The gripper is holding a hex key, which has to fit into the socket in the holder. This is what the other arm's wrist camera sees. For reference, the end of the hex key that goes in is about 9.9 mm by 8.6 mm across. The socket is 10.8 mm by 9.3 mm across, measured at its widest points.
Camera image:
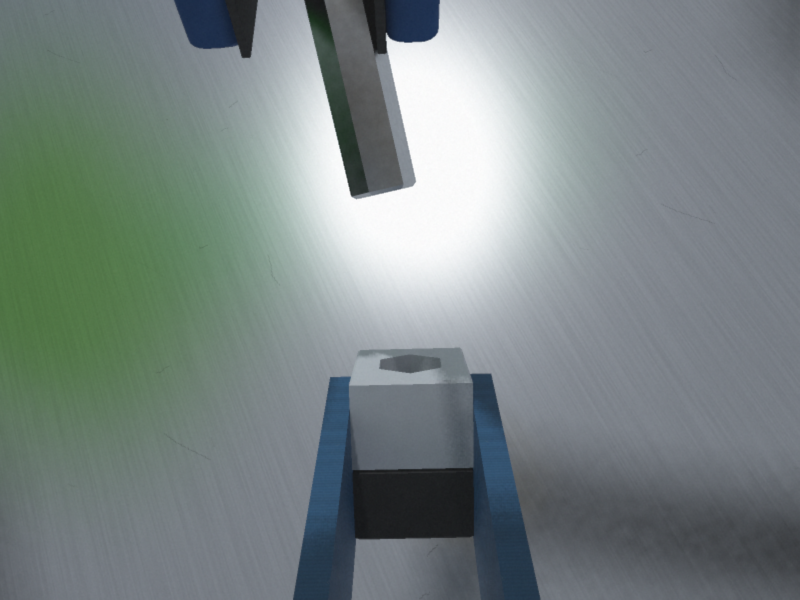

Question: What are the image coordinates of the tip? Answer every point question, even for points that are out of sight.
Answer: [384, 193]

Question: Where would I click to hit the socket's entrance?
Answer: [410, 363]

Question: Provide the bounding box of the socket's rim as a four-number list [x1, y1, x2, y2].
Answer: [379, 354, 441, 372]

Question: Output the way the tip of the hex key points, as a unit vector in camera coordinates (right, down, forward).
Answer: [0.22, 0.96, 0.15]

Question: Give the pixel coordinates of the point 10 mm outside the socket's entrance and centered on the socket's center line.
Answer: [408, 298]

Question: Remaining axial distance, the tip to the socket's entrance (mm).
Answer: 26 mm

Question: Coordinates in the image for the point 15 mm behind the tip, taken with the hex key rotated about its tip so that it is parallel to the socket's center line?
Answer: [381, 86]

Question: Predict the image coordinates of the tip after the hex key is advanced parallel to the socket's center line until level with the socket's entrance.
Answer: [389, 363]

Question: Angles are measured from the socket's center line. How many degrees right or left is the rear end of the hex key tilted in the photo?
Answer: 11.3° left.

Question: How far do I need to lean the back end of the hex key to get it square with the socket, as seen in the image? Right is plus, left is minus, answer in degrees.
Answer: 11.3°

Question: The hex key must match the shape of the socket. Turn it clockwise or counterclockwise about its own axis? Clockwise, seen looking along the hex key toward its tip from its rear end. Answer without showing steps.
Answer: counterclockwise

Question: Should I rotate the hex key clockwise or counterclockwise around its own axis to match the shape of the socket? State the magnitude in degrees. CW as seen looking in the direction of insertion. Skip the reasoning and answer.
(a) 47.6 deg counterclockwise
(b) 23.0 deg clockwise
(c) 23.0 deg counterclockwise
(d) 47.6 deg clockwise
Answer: c
